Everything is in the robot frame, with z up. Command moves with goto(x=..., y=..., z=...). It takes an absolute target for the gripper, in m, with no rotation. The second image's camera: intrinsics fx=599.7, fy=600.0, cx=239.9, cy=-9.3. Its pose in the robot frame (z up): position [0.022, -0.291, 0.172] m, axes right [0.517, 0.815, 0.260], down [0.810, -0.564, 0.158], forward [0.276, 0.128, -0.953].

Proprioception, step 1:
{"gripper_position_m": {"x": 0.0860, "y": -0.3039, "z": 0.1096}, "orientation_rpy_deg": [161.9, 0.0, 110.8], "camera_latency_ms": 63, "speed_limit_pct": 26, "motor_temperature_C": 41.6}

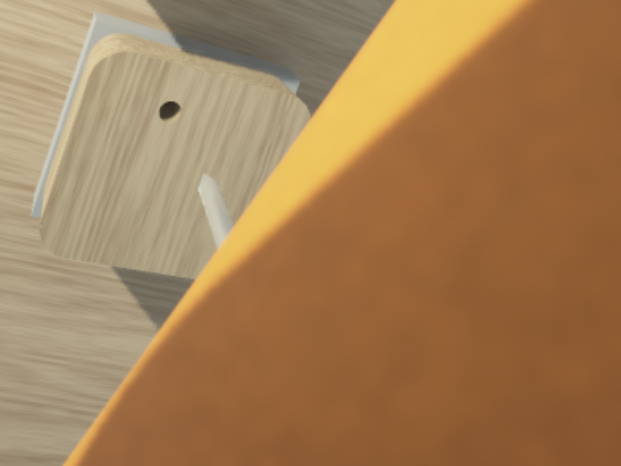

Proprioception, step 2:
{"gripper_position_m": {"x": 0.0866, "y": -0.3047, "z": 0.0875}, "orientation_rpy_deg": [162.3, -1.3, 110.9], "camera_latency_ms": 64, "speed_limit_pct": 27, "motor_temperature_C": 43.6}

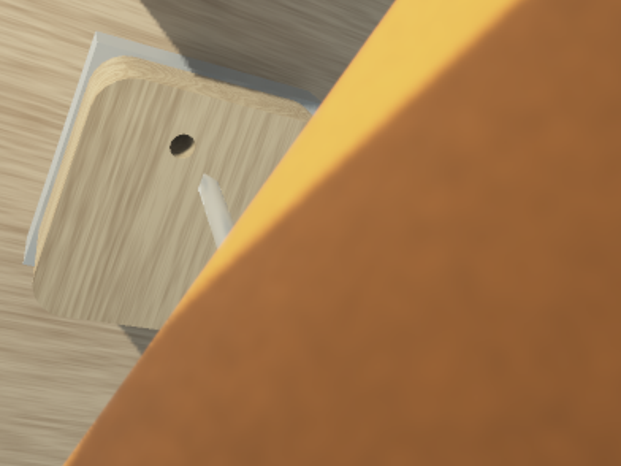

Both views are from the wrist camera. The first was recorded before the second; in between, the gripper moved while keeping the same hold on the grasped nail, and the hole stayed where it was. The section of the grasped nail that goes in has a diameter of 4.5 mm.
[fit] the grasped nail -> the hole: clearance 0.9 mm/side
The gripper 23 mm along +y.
goto(x=0.0866, y=-0.2817, z=0.0875)
